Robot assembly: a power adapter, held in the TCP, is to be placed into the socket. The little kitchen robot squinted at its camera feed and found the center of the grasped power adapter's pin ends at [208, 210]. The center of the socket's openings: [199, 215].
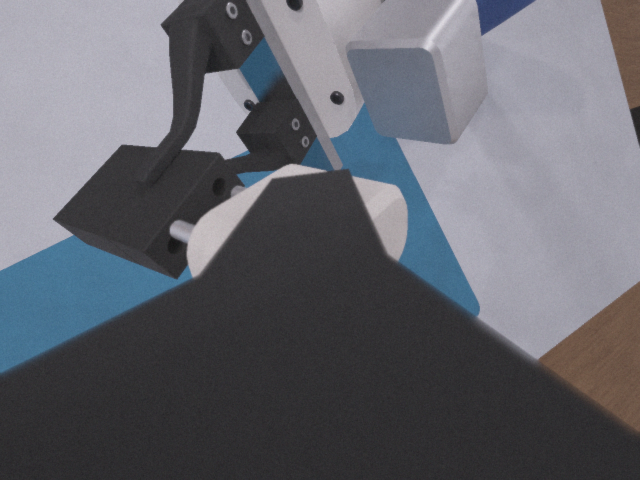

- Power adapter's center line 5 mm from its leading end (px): [221, 214]
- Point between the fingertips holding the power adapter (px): [320, 229]
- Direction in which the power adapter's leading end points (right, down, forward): [-0.80, -0.26, 0.54]
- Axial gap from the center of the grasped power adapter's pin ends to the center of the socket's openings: 4 mm
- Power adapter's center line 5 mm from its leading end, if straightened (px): [221, 212]
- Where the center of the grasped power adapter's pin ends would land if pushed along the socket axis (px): [197, 207]

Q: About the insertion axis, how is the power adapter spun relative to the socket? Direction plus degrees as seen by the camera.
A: CW 23.1°

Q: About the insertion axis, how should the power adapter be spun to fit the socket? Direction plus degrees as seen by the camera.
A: CCW 23.1°

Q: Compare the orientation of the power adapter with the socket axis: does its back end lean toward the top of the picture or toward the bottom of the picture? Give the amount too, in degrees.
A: Down, 4.5 degrees

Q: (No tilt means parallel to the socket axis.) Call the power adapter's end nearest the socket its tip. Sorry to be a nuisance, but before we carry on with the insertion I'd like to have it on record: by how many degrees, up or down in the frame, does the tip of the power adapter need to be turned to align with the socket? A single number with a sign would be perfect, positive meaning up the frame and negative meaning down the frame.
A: -4.5°

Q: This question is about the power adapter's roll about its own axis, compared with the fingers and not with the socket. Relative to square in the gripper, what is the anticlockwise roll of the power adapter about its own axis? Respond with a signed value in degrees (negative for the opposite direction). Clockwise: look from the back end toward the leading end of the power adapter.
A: -3.1

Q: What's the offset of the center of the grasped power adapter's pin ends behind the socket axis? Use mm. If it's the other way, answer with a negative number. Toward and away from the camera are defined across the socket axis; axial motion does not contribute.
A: -1

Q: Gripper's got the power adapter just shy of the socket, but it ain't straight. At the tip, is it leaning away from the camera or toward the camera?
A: Toward

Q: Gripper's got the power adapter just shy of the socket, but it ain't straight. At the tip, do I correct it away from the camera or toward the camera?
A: Away
